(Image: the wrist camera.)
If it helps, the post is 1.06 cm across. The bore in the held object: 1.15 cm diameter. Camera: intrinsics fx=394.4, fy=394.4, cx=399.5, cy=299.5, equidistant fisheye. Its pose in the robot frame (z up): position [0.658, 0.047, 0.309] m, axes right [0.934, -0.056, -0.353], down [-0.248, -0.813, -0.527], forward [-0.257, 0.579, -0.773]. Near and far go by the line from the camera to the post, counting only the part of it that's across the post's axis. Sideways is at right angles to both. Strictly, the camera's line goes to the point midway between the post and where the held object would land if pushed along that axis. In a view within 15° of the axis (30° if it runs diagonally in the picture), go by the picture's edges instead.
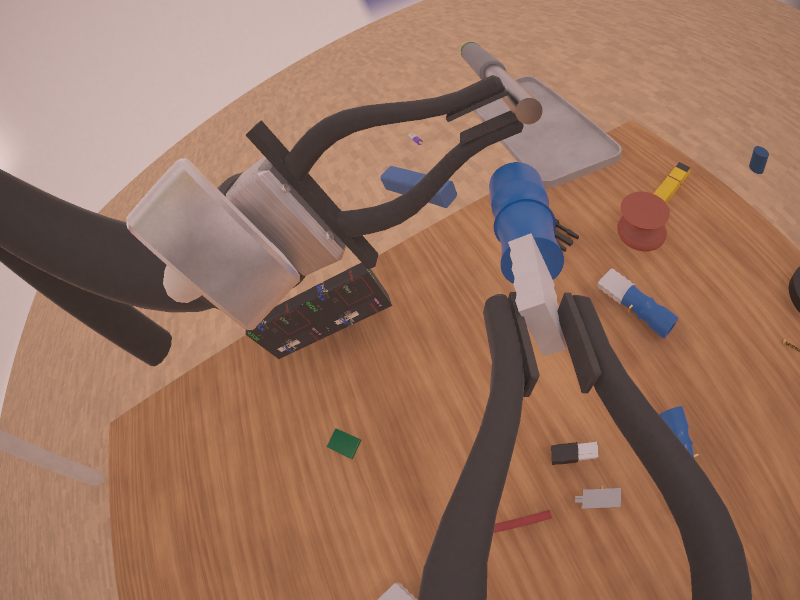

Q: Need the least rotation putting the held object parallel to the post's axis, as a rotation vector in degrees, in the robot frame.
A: [2, 1, 6]
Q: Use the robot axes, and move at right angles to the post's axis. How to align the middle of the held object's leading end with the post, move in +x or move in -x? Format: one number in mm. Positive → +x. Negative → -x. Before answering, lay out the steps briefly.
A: Move right ≈ 20.5 mm, along [0.95, 0.06, 0.30]
Move away from the camera ≈ -24.2 mm, along [0.31, -0.18, -0.93]
x: 20.5 × 0.95 + -24.2 × 0.31 = 12.0 mm
=> 12.0
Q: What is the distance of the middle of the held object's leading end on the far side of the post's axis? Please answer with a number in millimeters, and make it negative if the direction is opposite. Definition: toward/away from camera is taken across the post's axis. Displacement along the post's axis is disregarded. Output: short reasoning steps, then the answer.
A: Leading end at (515, 186), post at (529, 111)
Gap along the axis ≈ 1.4 mm
Pushed straight on, it lands at (515, 184)
Its miss has a component of 55.6 px away from the camera
Scale that way ≈ 2.3 px/mm
Offset = 55.6 / 2.3 = 24.2 mm
=> 24.2
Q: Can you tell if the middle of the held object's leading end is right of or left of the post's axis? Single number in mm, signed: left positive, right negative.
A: 20.5
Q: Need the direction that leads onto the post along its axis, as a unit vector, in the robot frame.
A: [0.00, 0.98, -0.18]
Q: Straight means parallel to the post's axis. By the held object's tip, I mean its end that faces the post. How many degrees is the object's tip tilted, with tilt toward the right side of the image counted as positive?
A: 6°
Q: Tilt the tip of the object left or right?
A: Left
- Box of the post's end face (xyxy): [515, 97, 542, 124]
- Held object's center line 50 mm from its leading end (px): (532, 265)
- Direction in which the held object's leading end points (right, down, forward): [0.13, -0.71, 0.70]
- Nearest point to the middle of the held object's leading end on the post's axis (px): (530, 112)
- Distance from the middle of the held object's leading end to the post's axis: 31.7 mm
